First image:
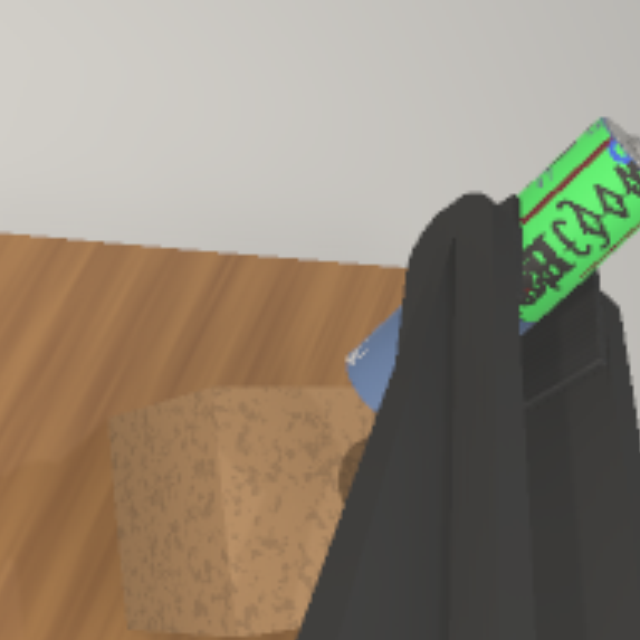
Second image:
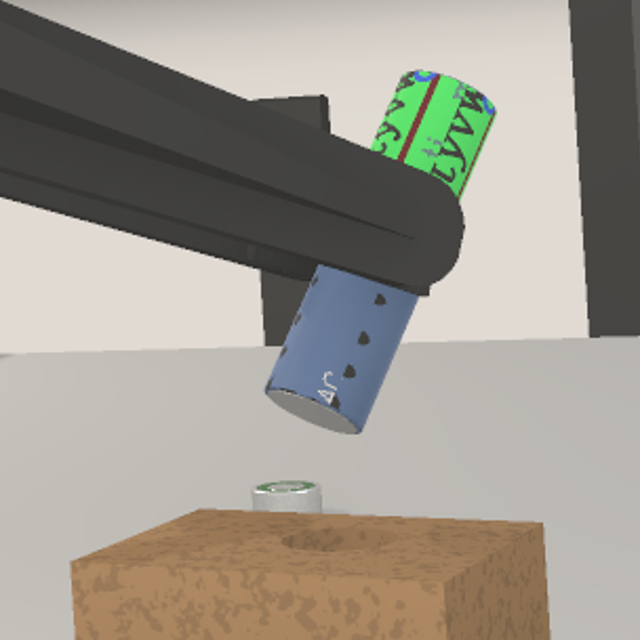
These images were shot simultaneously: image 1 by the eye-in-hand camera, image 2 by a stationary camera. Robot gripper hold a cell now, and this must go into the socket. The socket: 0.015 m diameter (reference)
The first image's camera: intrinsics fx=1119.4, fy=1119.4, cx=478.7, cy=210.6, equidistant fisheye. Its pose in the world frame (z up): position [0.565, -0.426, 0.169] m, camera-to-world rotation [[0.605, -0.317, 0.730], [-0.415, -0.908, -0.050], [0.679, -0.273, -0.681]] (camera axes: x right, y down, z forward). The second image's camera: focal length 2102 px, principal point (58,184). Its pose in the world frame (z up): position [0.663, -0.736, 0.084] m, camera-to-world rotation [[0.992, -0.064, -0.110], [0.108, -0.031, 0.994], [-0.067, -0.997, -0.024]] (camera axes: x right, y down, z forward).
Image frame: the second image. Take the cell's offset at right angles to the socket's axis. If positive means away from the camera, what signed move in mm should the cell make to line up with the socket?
-15.0 mm

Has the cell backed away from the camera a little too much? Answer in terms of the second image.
Yes

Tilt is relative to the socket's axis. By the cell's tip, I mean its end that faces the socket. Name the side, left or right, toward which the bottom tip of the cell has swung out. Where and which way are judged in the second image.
left

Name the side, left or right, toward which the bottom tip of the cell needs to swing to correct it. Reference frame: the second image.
right

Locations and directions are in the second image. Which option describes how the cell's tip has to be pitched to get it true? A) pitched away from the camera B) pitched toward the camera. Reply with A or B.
A

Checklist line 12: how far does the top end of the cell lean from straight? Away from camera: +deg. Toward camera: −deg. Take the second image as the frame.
22°
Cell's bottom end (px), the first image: (381,392)
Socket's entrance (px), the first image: (377,484)
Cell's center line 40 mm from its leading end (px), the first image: (585,205)
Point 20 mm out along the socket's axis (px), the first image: (463,471)
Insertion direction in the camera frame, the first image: [-0.68, 0.27, 0.68]
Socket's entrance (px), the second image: (339,539)
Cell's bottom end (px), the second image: (311,413)
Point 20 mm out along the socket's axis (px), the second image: (329,383)
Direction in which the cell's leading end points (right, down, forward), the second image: [-0.42, 0.87, -0.26]
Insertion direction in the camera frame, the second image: [0.07, 1.00, 0.02]
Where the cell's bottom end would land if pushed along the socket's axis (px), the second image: (318,517)
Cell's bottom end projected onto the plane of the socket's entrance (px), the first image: (324,406)
